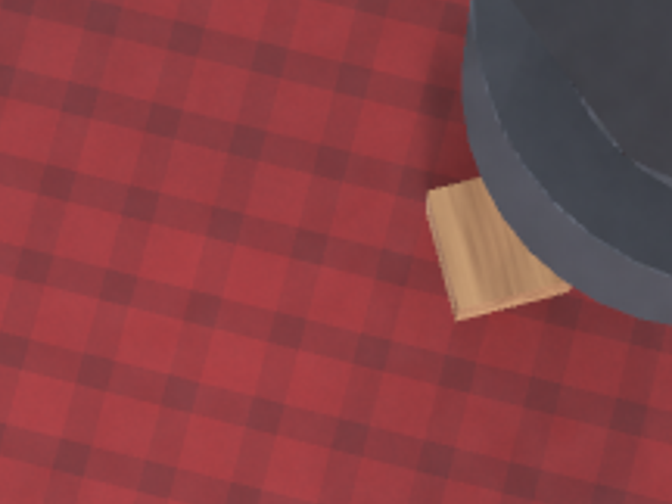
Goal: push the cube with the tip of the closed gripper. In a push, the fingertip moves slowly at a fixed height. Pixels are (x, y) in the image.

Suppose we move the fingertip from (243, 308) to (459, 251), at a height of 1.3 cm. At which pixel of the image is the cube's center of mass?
(499, 243)

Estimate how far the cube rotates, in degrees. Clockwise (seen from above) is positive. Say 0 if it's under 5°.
0
